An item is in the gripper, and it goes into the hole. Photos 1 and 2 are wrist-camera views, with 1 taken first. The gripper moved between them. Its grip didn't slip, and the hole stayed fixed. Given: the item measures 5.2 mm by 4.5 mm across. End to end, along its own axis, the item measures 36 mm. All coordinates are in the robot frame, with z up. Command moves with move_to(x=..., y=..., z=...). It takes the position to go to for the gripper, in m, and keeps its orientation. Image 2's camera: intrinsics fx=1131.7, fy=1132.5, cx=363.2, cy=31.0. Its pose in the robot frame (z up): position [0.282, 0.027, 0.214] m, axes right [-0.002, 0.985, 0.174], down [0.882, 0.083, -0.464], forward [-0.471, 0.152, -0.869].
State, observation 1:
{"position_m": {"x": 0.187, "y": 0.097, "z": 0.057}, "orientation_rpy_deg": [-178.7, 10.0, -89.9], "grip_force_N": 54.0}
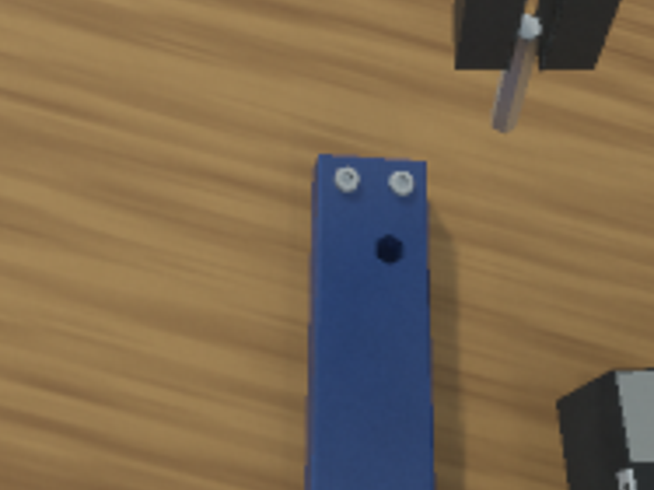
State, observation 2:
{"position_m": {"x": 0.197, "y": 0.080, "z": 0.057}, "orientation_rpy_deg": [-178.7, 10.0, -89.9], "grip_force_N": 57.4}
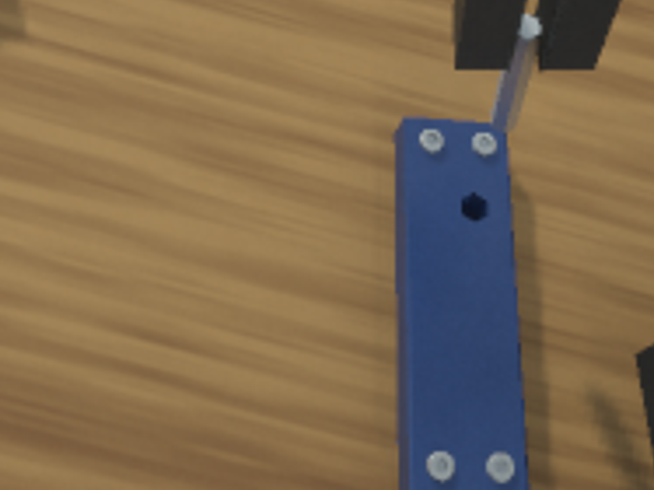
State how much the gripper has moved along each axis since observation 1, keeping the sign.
{"x": 0.010, "y": -0.017, "z": 0.000}
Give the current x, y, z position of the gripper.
{"x": 0.197, "y": 0.080, "z": 0.057}
